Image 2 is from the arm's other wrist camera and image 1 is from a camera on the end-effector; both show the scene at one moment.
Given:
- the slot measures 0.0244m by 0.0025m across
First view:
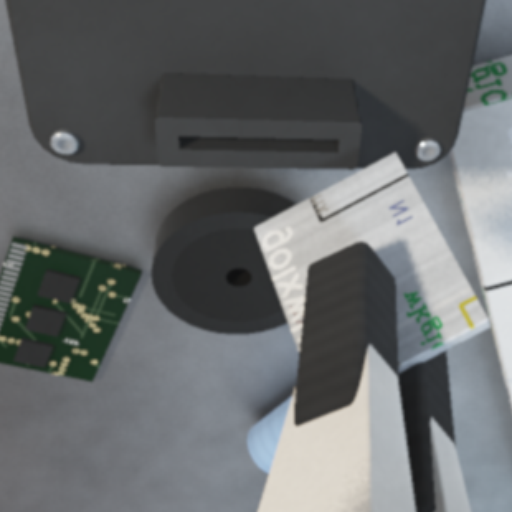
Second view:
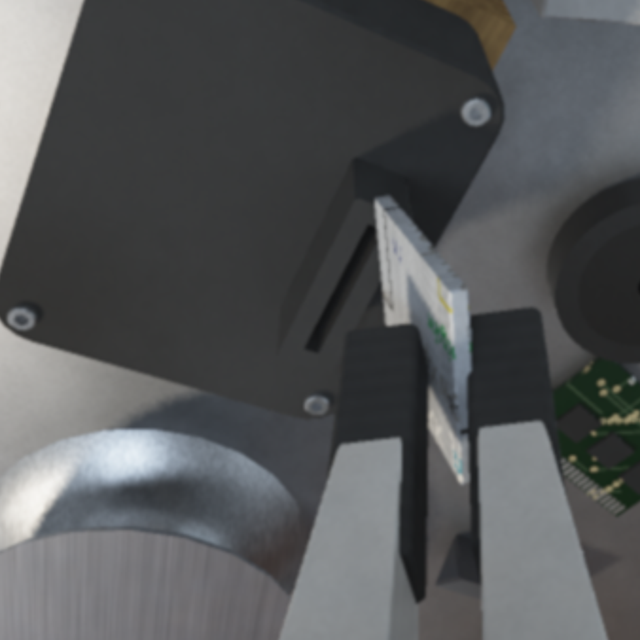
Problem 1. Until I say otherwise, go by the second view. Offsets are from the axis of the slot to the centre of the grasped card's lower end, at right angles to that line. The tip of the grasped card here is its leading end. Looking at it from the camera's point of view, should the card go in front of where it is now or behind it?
behind
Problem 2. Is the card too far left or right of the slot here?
right
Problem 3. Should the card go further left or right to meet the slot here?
left
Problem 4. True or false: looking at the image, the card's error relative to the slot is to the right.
True
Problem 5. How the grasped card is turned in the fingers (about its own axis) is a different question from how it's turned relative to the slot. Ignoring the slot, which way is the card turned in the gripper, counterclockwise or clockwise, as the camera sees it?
It's turned clockwise in the gripper.
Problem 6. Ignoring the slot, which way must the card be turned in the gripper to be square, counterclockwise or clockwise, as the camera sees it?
It must be turned counterclockwise in the gripper.
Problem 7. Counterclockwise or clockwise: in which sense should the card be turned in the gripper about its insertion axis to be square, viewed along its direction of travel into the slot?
Counterclockwise
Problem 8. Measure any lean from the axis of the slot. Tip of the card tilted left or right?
Left
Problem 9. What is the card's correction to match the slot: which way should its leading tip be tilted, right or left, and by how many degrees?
Right, 12 degrees
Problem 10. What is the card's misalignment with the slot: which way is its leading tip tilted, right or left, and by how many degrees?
Left, 12 degrees
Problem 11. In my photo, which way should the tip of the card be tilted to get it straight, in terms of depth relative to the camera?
Toward the camera
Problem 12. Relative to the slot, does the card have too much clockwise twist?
No.
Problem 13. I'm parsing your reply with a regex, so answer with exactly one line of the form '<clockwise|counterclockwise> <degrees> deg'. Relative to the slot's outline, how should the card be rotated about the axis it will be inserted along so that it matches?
clockwise 28 deg
